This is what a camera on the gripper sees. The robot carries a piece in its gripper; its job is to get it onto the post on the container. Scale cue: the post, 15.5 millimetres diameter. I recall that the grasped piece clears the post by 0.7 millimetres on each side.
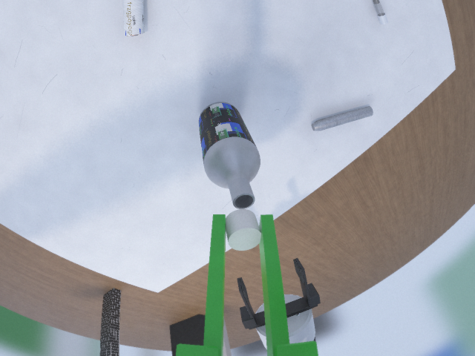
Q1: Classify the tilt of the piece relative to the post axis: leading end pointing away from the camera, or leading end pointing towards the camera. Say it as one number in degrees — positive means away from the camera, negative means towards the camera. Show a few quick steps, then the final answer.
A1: If it were straight, the piece would be seen about 52° from end-on
It's seen about 46° from end-on
Its back end leans 52 - 46 = 6° towards the camera, so its leading end points away from the camera
Final answer: 6

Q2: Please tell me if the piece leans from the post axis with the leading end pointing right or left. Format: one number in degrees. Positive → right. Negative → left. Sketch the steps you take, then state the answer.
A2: Leading end at (240, 220)
10 mm back along its center line: (243, 231)
If it were straight, that would be at (243, 232)
The difference has a component of 0.1 px left
At about 1.53 px/mm, that's 0.1 / 1.53 = 0.1 mm
Its back end leans asin(0.1 / 10) = 1° that way, so its leading end points right
Final answer: 1

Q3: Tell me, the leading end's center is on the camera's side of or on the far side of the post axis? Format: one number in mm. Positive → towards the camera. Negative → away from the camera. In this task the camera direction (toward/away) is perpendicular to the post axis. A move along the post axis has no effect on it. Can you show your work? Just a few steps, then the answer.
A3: Leading end at (240, 220), post at (244, 201)
Gap along the axis ≈ 7.6 mm
Pushed straight on, it lands at (238, 212)
Its miss has a component of 8.7 px away from the camera
Scale that way ≈ 0.96 px/mm
Offset = 8.7 / 0.96 = 9.1 mm
Final answer: -9.1
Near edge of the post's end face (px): (242, 194)
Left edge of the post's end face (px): (233, 204)
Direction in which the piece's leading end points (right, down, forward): [-0.16, -0.55, 0.82]
